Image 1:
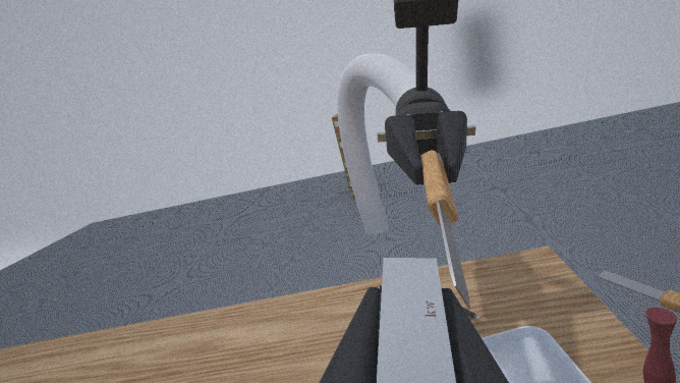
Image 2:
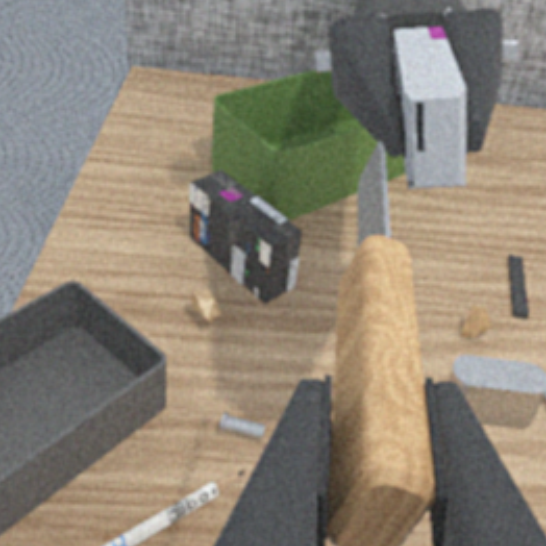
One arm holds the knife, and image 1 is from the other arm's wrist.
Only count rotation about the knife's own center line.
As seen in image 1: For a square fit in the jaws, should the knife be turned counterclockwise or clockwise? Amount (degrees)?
Clockwise, 24 degrees
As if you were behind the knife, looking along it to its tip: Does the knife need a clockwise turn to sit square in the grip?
No
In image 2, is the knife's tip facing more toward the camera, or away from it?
Away
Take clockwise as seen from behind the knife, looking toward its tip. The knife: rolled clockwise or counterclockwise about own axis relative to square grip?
Clockwise
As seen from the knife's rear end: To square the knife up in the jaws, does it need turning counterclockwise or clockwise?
Counterclockwise
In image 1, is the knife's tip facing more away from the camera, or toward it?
Toward
